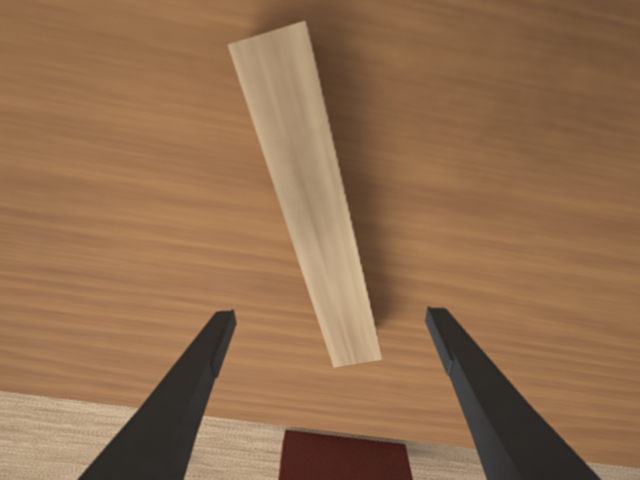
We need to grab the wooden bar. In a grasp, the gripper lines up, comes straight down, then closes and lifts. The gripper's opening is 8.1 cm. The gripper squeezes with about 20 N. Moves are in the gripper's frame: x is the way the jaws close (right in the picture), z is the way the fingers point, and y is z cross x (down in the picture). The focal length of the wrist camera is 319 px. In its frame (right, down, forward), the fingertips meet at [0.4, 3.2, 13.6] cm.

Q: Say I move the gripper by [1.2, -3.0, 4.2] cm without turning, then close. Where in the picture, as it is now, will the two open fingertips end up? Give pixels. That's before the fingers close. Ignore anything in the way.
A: [271, 213] and [434, 209]

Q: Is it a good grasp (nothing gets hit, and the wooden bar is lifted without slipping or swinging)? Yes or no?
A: Yes
